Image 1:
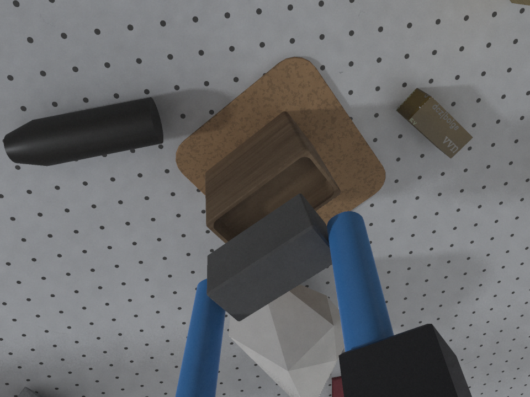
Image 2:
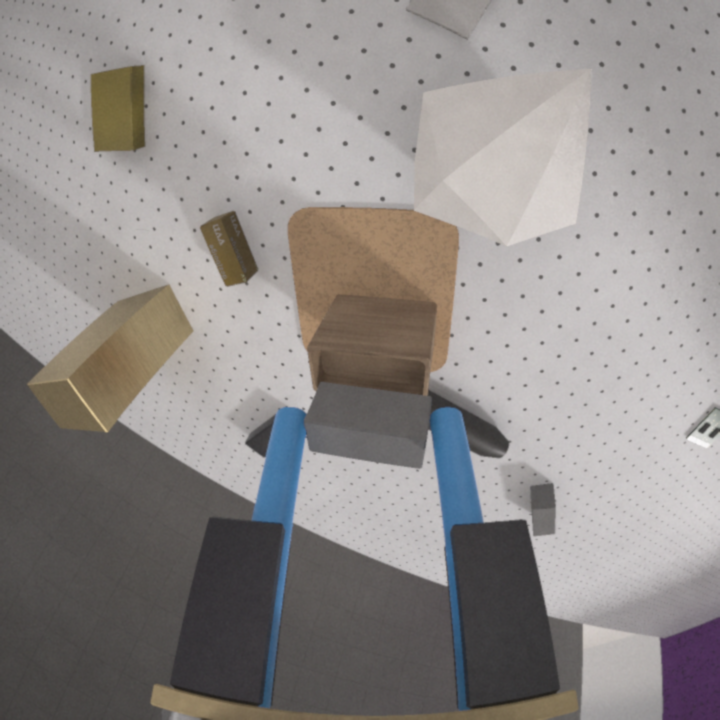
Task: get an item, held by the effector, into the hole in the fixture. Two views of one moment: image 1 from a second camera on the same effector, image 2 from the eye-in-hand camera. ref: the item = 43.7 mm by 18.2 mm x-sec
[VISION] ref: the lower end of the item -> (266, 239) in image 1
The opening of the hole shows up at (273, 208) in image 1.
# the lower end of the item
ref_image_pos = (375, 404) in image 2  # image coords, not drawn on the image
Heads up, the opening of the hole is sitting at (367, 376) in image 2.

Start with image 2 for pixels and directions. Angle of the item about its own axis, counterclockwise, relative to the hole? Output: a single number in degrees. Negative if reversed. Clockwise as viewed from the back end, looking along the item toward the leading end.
-1.5

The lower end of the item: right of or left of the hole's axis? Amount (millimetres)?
Right, 6 mm

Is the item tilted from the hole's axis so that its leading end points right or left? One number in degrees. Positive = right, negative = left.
-0.9

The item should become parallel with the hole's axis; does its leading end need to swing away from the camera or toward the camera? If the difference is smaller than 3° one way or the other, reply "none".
none

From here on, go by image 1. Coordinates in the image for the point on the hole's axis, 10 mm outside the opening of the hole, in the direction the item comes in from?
(277, 222)

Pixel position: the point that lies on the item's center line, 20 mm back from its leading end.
(273, 274)

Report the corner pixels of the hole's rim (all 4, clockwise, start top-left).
(209, 224), (306, 153), (337, 192), (245, 257)

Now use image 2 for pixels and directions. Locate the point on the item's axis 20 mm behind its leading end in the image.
(364, 443)

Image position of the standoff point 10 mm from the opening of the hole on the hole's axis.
(362, 392)

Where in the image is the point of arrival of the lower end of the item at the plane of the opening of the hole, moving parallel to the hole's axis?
(382, 379)

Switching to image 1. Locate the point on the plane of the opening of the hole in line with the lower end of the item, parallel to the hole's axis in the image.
(260, 217)
